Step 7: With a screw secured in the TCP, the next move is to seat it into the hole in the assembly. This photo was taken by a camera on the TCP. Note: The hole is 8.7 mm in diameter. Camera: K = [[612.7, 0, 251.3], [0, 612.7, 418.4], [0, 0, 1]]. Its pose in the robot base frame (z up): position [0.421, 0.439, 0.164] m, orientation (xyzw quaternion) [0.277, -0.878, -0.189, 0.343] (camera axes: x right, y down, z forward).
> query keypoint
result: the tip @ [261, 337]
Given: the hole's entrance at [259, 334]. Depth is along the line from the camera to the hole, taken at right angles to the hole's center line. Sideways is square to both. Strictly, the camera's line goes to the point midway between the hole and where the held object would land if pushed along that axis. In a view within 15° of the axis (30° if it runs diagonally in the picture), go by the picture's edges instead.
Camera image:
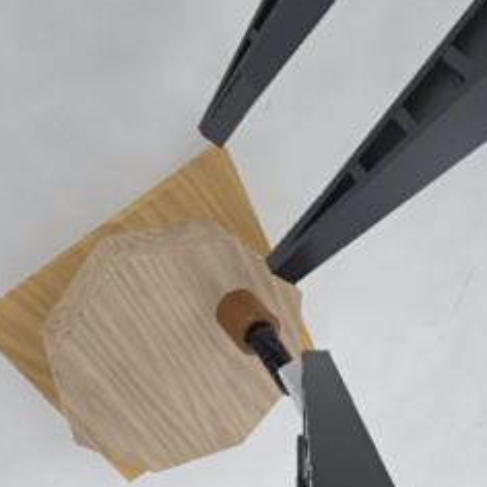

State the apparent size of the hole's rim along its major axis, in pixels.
29 px

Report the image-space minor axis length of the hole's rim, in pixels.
22 px

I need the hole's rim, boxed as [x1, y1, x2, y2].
[246, 321, 272, 347]

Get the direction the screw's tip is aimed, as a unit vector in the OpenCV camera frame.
[-0.41, -0.69, 0.59]

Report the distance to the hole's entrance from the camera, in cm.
18.2 cm

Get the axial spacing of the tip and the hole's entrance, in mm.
2 mm

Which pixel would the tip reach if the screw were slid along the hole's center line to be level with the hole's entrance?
[259, 334]

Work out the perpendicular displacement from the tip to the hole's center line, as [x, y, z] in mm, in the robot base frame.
[0.0, 0.0, 0.0]

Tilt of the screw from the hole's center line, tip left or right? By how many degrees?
Right, 5.7°

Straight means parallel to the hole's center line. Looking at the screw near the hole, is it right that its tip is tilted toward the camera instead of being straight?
Yes

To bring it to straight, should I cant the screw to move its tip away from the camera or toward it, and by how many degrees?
Tip away from the camera, 7.4°

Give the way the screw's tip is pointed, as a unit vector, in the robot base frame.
[0.08, -0.20, -0.98]

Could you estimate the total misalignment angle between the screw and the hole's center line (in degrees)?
9.3°

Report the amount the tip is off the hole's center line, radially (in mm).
0 mm
